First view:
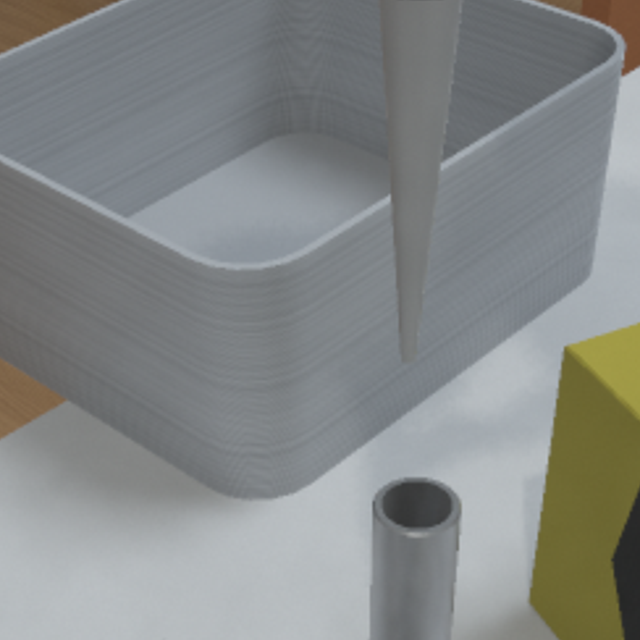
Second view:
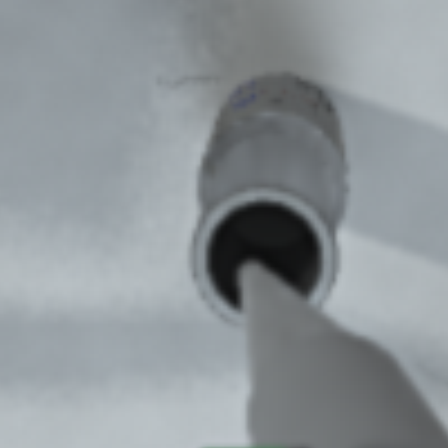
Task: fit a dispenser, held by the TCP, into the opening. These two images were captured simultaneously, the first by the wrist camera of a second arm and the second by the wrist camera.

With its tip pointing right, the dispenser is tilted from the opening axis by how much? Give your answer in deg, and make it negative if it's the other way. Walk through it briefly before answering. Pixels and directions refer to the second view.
Tip at (251, 274)
50 mm back along its center line: (326, 407)
If it were straight, that would be at (236, 380)
The difference has a component of 90.1 px right
At about 14.69 px/mm, that's 90.1 / 14.69 = 6.1 mm
Its back end leans asin(6.1 / 50) = 7° that way, so its tip points left
So: -7

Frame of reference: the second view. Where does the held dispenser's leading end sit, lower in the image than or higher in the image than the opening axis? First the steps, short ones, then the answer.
Tip at (251, 274), opening at (264, 259)
Gap along the axis ≈ 29.3 mm
Pushed straight in, it lands at (258, 230)
Its miss has a component of 29.6 px up in the image
Scale that way ≈ 10.43 px/mm
Offset = 29.6 / 10.43 = 2.8 mm
So: higher

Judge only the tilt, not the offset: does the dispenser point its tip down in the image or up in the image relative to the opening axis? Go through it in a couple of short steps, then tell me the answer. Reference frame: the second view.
Tip at (251, 274)
50 mm back along its center line: (326, 407)
If it were straight, that would be at (236, 380)
The difference has a component of 28.6 px down in the image
At about 14.49 px/mm, that's 28.6 / 14.49 = 2.0 mm
Its back end leans asin(2.0 / 50) = 2° that way, so its tip points up in the image
So: up
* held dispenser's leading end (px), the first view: (408, 360)
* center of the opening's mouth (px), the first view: (417, 504)
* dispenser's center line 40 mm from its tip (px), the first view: (417, 82)
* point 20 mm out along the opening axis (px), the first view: (422, 405)
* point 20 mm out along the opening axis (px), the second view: (260, 290)
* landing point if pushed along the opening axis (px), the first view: (401, 510)

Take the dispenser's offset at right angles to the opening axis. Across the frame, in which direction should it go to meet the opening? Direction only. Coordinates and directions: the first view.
right

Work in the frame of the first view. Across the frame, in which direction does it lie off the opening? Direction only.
left
